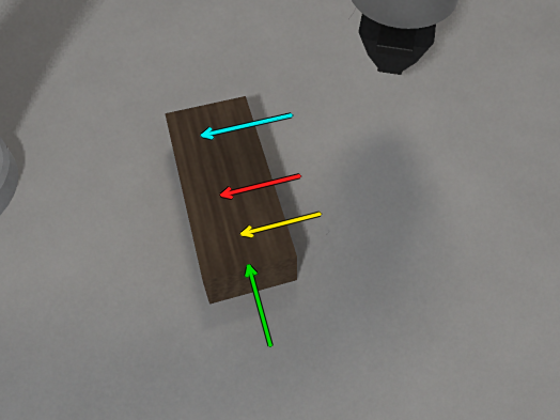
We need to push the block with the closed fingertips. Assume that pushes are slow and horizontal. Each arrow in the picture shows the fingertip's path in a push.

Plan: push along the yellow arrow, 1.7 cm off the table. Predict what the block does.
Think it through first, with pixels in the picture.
The push goes from [319, 213] to [242, 233].
In the picture, it goes mostly left.
The center of mass is at [228, 193].
The push's line passes below the center of mass.
Pushing left, below the center of mass, turns it clockwise.
Answer: It slides, and turns clockwise by about 30° (seen from above).
